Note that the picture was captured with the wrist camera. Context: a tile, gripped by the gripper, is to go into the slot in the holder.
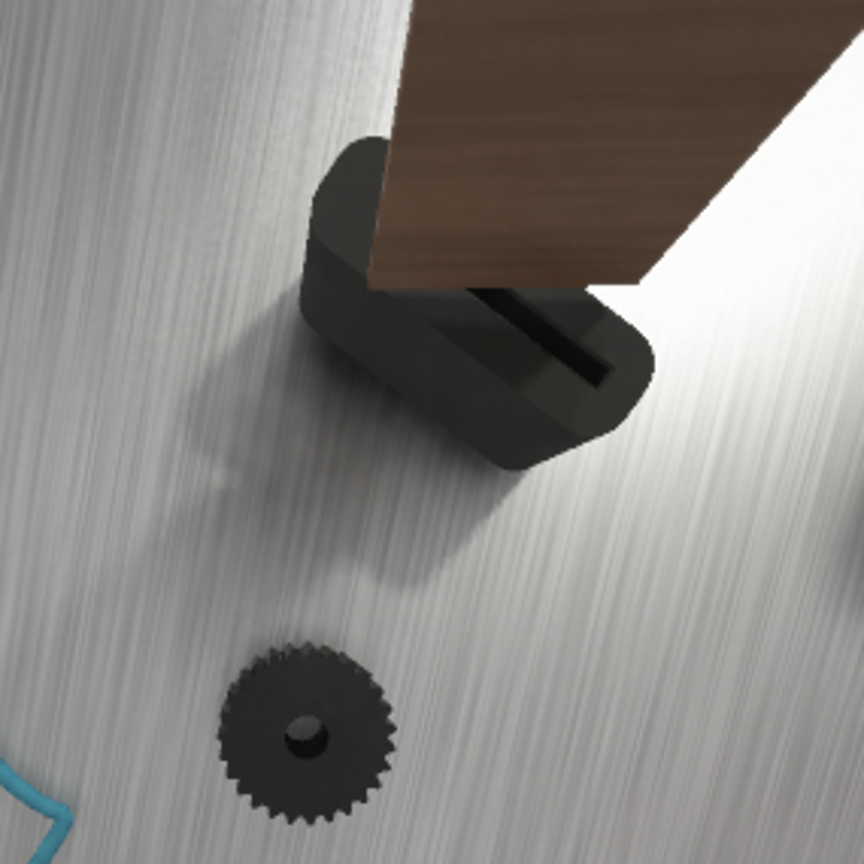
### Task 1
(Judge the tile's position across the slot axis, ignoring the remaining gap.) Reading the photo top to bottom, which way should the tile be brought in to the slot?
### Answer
Toward the bottom
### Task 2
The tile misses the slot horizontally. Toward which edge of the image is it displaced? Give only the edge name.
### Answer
left
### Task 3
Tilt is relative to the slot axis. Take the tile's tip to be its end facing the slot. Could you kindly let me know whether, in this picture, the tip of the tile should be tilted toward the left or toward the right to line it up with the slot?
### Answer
The tip should be tilted toward the left.
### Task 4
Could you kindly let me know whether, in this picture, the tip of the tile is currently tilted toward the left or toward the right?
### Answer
The tip is tilted toward the right.
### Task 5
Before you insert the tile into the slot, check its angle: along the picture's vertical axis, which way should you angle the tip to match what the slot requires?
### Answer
Up
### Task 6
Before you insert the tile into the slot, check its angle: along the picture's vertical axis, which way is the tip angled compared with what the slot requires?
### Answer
Down
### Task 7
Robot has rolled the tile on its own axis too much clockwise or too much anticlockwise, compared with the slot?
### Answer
anticlockwise
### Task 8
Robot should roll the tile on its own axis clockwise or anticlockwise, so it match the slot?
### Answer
clockwise
